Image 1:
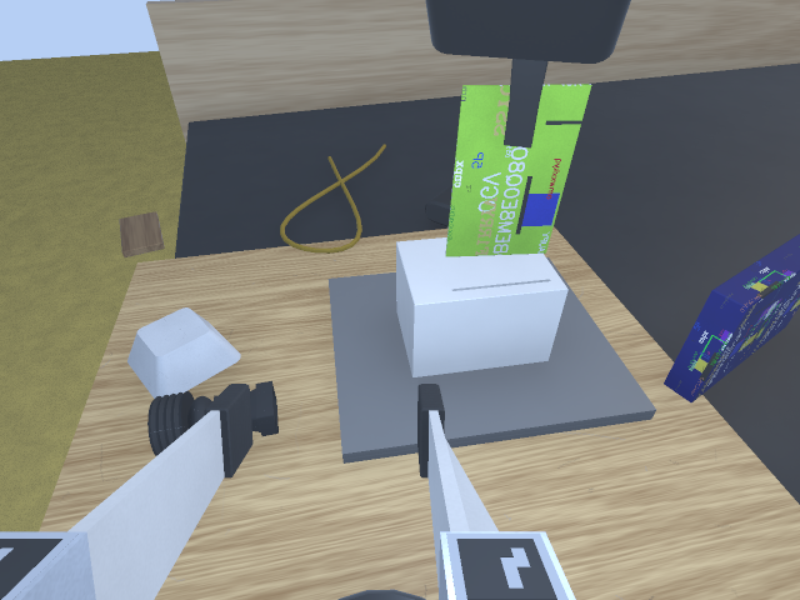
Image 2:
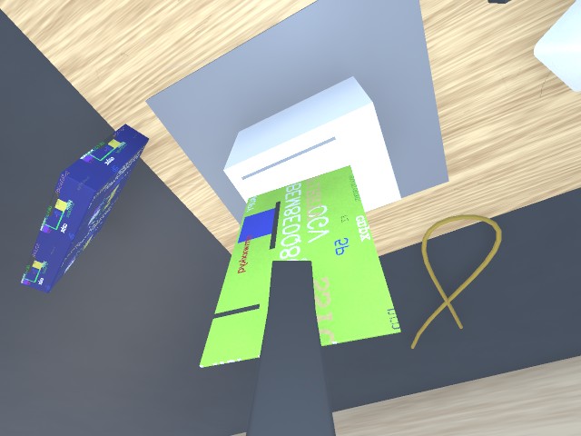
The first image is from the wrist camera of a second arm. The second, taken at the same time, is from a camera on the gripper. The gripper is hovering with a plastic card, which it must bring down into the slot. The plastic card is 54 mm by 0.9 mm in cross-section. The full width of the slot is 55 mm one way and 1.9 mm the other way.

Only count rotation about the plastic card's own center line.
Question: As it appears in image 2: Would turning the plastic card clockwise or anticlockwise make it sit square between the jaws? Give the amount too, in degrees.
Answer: Clockwise, 21.2°
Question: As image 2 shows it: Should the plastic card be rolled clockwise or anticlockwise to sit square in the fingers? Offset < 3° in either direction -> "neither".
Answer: Clockwise
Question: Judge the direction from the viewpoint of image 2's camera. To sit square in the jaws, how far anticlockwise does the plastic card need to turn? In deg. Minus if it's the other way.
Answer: -21.2
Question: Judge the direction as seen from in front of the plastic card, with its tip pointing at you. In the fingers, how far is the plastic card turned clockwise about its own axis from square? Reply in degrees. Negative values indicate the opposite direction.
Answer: 21.2
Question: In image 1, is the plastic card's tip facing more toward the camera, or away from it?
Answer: Away
